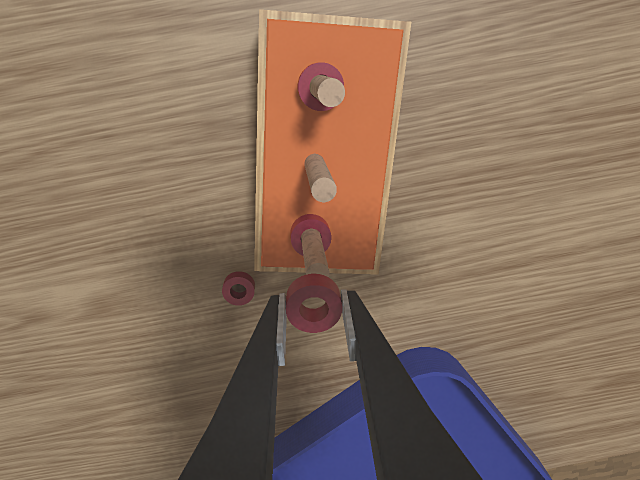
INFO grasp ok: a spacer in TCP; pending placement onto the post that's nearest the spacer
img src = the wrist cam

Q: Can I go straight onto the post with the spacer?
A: No. Swing the spacer's tail end 2.8° right and 3.1° to the near side, pivoting on its leading end. Shift the spacer 3 mm right. Then slide it straight on.
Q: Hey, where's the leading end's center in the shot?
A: (313, 296)
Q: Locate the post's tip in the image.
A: (317, 273)
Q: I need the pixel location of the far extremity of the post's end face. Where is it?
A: (319, 284)
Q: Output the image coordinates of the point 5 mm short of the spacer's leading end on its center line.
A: (313, 305)
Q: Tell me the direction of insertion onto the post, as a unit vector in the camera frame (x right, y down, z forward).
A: [-0.08, -0.37, 0.93]
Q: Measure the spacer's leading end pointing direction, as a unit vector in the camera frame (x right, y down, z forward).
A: [-0.04, -0.42, 0.90]
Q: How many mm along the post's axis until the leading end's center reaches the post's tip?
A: 15 mm
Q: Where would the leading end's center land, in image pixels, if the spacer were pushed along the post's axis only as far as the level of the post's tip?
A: (310, 274)
